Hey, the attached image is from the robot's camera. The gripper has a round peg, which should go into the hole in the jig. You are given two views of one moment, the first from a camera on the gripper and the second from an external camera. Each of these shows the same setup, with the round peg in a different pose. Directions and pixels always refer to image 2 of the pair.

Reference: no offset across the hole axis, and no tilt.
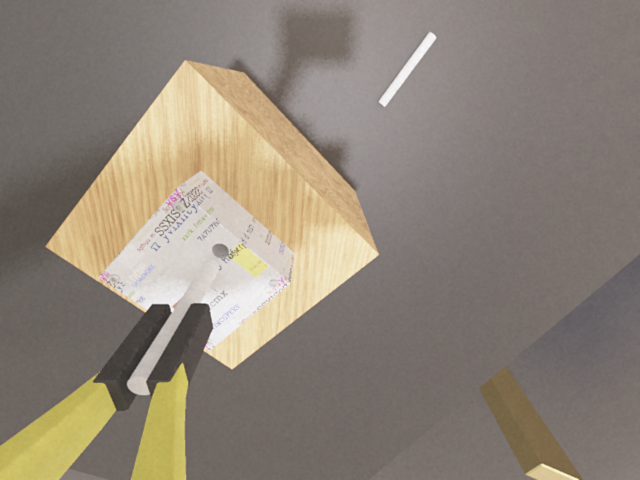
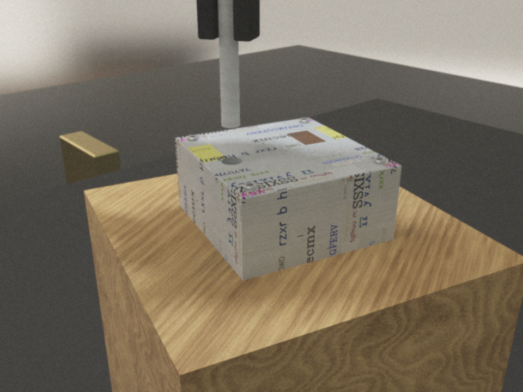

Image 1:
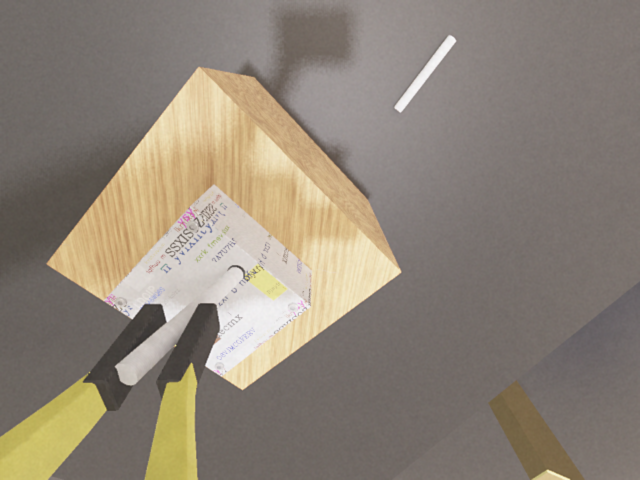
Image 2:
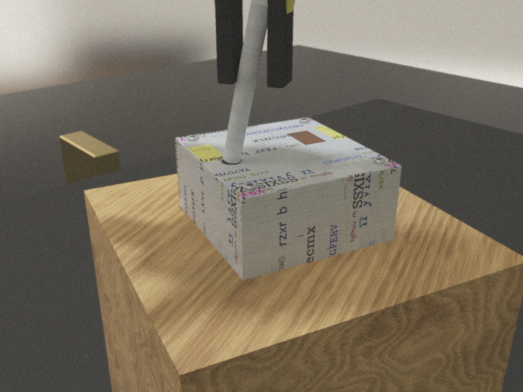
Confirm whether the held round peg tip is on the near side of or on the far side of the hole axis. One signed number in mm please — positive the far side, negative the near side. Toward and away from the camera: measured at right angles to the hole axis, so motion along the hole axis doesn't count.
0.2
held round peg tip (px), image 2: (231, 158)
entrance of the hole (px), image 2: (231, 161)
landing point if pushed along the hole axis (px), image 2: (231, 160)
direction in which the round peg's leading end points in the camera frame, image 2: [-0.19, 0.81, 0.56]

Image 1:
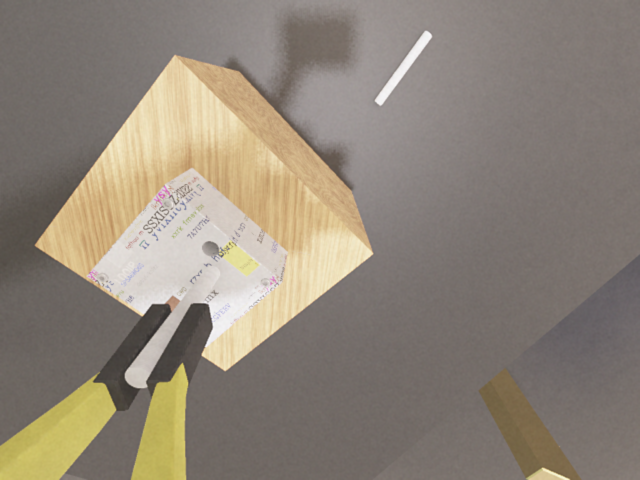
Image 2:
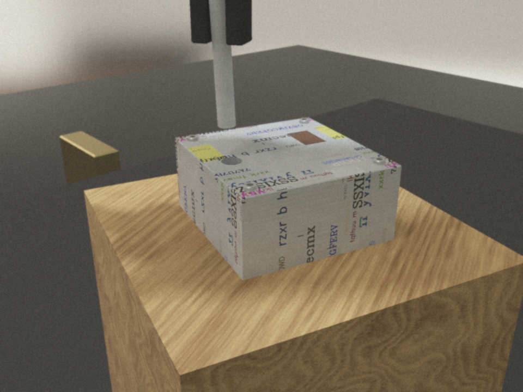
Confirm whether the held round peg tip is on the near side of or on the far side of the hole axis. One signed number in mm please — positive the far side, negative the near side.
5.9
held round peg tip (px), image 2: (226, 125)
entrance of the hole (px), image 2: (231, 161)
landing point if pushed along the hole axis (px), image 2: (227, 155)
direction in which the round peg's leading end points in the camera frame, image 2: [0.03, 0.87, 0.49]
